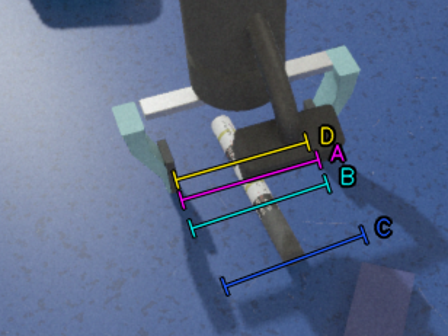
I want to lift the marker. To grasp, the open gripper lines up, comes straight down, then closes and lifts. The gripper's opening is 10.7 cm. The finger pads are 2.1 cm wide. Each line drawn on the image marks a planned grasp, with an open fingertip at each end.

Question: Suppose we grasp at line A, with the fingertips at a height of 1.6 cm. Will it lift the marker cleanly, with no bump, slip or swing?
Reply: No
